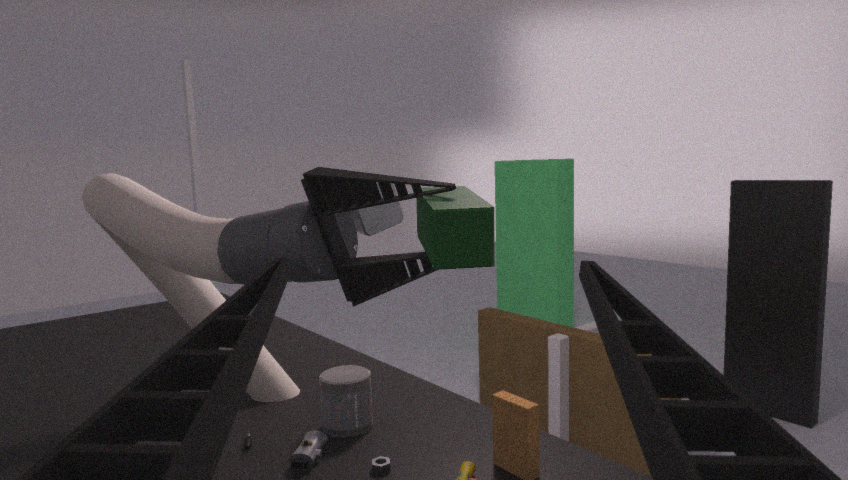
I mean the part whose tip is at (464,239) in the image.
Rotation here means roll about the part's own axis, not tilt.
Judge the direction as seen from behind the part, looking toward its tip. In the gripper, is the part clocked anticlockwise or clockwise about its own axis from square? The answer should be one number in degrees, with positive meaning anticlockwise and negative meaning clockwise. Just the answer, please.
17
